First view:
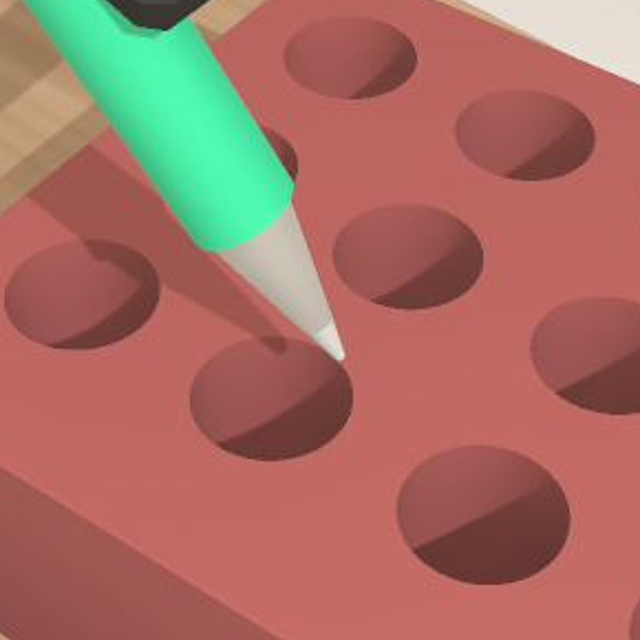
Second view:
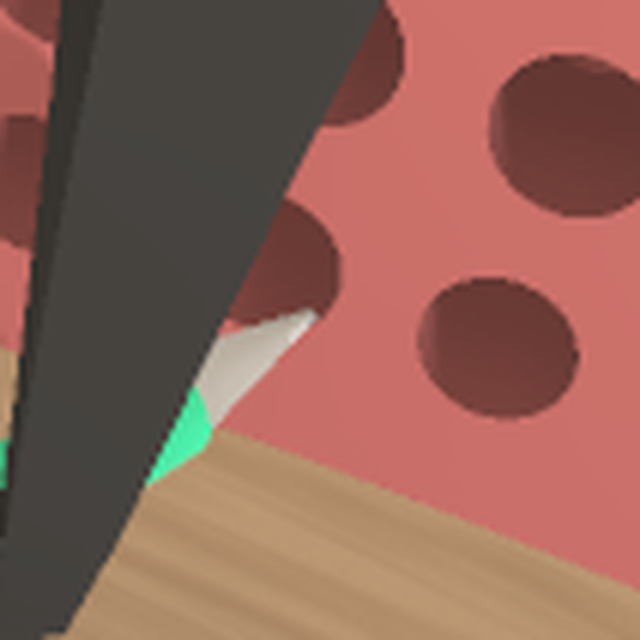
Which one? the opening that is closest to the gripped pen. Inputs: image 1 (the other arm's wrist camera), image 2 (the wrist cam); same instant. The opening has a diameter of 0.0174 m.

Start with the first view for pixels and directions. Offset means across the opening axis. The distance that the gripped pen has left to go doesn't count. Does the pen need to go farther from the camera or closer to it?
Farther from the camera, by 2.6 mm.

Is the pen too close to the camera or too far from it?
Too close

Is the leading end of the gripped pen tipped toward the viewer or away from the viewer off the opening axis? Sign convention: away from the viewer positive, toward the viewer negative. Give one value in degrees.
-9

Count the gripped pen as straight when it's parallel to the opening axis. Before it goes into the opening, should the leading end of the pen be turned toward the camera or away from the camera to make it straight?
away

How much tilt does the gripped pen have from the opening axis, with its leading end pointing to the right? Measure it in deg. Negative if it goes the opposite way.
28

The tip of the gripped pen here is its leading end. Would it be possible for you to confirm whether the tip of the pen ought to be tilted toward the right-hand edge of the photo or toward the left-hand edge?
It ought to be tilted toward the left-hand edge.
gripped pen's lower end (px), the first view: x=340, y=356
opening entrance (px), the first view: x=271, y=396
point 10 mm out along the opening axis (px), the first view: x=269, y=331
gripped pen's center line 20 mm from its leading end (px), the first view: x=240, y=207
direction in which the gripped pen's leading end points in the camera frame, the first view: [0.46, 0.63, 0.63]
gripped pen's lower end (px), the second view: x=312, y=314
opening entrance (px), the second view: x=262, y=263
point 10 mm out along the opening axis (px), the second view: x=237, y=311
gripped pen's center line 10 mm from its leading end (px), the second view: x=242, y=357
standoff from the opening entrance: 9.0 mm
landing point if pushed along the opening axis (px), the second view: x=332, y=270
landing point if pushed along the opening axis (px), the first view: x=339, y=414
